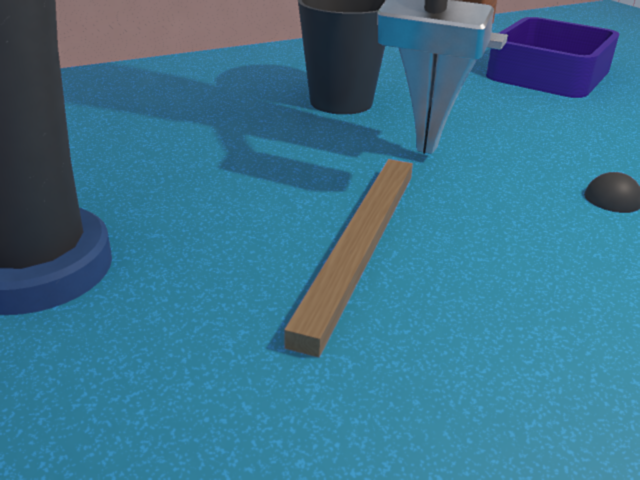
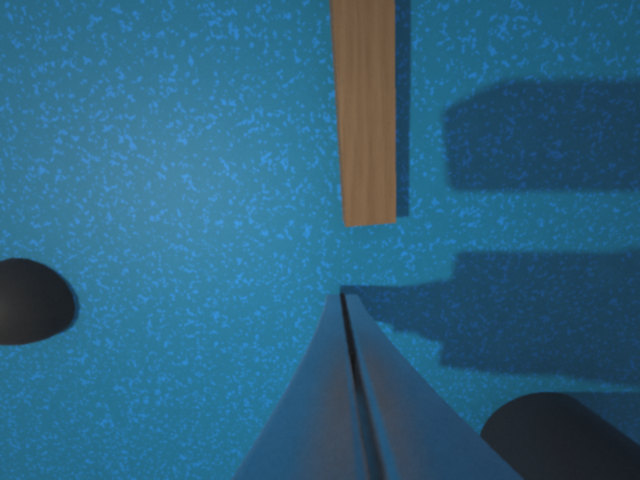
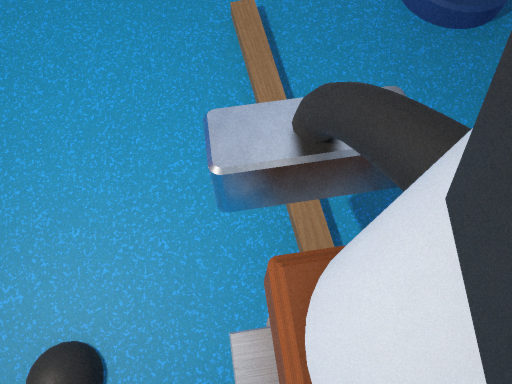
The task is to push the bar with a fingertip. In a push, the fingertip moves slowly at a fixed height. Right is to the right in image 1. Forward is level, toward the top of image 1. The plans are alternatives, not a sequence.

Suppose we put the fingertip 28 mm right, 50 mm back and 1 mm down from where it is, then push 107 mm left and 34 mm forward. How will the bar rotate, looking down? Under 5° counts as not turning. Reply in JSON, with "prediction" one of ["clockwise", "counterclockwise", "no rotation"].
{"prediction": "counterclockwise"}

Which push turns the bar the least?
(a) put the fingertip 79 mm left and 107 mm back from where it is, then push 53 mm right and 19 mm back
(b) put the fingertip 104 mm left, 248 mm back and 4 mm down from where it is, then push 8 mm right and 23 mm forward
(b)

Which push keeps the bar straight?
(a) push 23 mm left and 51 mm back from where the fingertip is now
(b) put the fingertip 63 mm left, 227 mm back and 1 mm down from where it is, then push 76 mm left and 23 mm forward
(a)

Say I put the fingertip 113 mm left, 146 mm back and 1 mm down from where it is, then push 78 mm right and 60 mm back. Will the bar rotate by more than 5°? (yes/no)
yes

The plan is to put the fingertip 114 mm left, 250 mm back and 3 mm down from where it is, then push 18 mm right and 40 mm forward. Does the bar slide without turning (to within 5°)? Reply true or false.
true

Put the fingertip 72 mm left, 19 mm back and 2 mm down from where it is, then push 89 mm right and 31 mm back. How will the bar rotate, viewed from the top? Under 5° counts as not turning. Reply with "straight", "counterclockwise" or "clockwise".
clockwise
